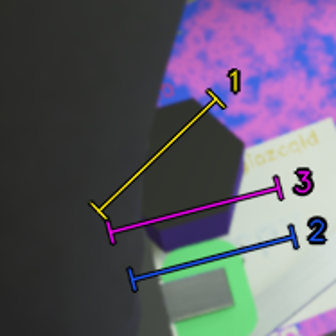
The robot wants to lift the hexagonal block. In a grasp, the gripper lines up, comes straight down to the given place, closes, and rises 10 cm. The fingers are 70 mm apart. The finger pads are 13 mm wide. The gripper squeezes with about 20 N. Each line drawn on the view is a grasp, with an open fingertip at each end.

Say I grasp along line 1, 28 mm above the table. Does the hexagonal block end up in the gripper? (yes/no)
yes
